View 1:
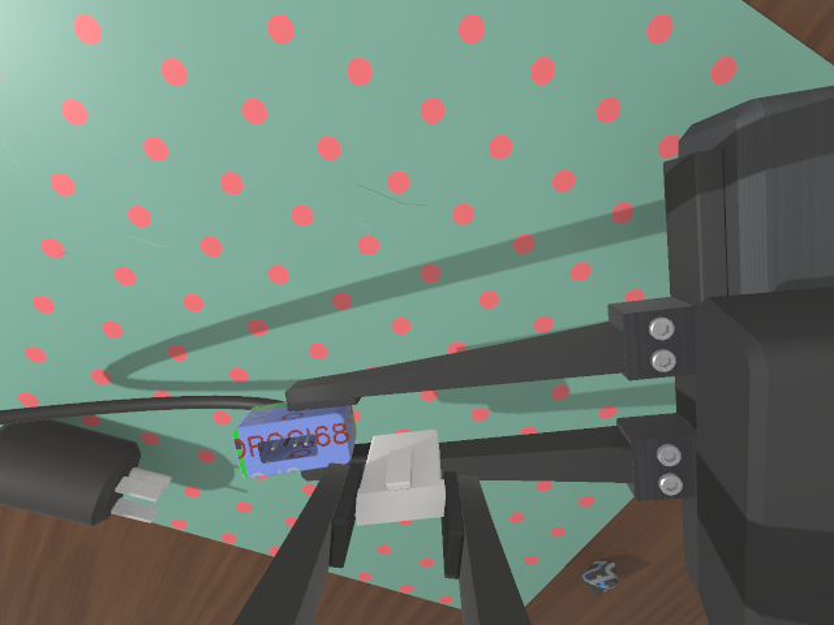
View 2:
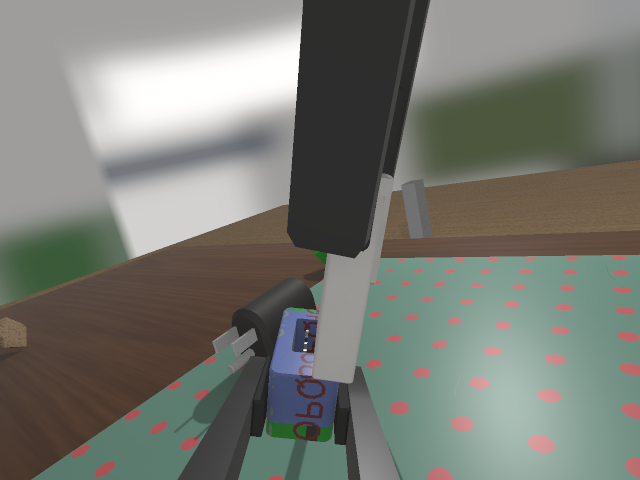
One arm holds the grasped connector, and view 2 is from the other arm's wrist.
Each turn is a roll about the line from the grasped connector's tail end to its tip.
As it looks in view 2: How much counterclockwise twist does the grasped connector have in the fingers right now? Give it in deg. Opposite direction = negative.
12
